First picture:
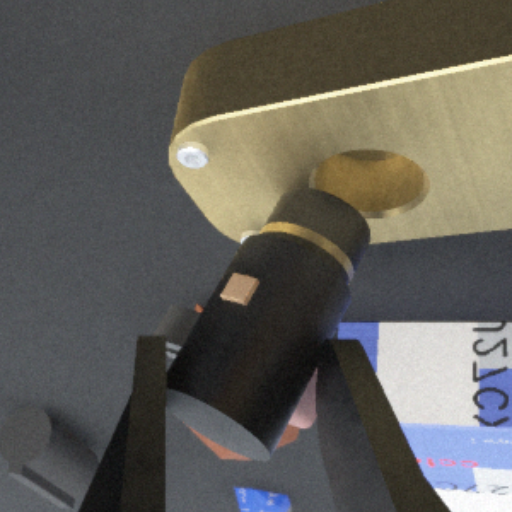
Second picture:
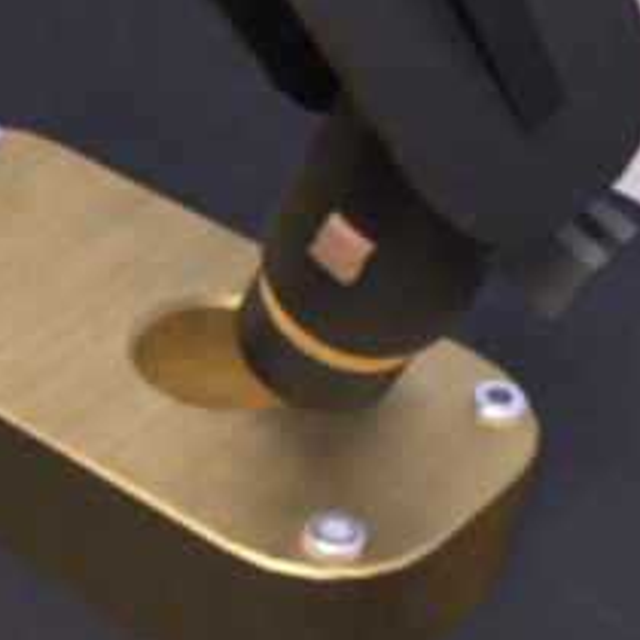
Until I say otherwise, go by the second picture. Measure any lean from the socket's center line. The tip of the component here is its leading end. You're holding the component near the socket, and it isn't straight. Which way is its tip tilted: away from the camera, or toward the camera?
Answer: away
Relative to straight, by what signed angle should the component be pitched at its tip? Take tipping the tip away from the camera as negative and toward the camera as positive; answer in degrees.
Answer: +14°
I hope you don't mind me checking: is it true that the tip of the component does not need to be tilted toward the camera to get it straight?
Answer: No
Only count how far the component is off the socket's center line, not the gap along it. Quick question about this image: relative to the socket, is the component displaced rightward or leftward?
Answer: It's displaced rightward.
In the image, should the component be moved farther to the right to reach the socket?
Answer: No
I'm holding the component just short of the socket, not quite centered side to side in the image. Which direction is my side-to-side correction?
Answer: Leftward.
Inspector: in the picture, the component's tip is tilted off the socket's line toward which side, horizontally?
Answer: Left
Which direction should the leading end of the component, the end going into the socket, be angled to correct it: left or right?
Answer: right
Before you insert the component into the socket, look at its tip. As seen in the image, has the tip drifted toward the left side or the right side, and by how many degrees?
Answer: The left side, 15 degrees
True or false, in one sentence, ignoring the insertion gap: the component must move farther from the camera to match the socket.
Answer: True, it must move farther from the camera.
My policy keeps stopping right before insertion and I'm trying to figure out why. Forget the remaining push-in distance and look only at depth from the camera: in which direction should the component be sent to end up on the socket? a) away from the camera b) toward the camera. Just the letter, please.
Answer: a
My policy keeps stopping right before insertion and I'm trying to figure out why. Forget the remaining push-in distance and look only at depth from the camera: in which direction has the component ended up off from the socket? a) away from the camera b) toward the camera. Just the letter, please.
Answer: b
